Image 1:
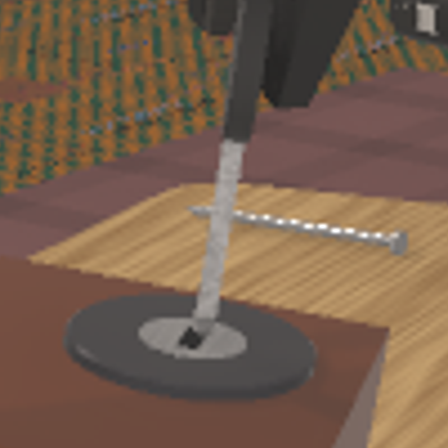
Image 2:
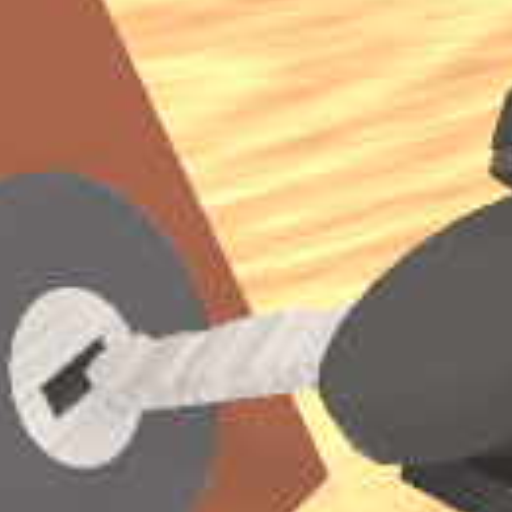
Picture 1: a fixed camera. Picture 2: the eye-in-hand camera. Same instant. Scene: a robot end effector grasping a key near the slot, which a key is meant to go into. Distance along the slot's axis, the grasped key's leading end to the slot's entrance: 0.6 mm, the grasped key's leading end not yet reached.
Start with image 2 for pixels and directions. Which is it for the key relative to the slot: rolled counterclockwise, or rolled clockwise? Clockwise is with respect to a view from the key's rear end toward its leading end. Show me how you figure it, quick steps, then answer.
Across its leading end, its midline runs from [92, 361] to [110, 385]
Matched to the slot, that would run from [94, 359] to [108, 387]
So it's rolled about 12° counterclockwise
=> counterclockwise
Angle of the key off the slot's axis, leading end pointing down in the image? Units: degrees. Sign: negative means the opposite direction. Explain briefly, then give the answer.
Leading end at [101, 373]
30 mm back along its center line: [414, 329]
If it were straight, that would be at [428, 325]
The difference has a component of 2.5 px down in the image
At about 15.51 px/mm, that's 2.5 / 15.51 = 0.2 mm
Its rear end leans asin(0.2 / 30) = 0° that way
=> 0
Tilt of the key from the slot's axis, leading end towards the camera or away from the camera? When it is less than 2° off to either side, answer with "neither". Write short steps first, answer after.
If it were straight, the key would be seen about 45° from end-on
It's seen about 42° from end-on
Its rear end leans 45 - 42 = 3° towards the camera, so its leading end points away from the camera
=> away
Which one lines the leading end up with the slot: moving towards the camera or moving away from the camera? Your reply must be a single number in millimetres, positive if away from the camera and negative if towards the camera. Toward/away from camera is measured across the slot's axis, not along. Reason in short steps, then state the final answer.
Image 2: leading end at [101, 373], slot at [78, 377]
Image 1: leading end at [202, 329], slot at [193, 338]
Let g be the gap along the axis, d the offset away from image 2's camera, and s the offset downward in image 2
s ≈ 0.0 mm
In image 2 it looks 1.7 mm out along the axis: 0.7 g + 0.72 d = 1.7
In image 1 it looks 1.1 mm out along the axis: 0.94 g + 0.29 d - 0.19 s = 1.1
Solving: g = 0.6 mm, d = 1.7 mm
=> -1.7
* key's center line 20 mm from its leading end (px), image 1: [228, 173]
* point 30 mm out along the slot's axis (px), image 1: [238, 99]
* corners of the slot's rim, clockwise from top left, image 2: [39, 387], [100, 336], [116, 367], [56, 420]
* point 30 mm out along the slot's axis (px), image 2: [404, 329]
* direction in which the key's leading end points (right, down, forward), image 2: [-0.78, 0.07, 0.62]
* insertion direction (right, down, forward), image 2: [-0.81, 0.08, 0.58]
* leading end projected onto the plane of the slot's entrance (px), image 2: [95, 374]
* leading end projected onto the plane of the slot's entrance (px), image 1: [201, 334]
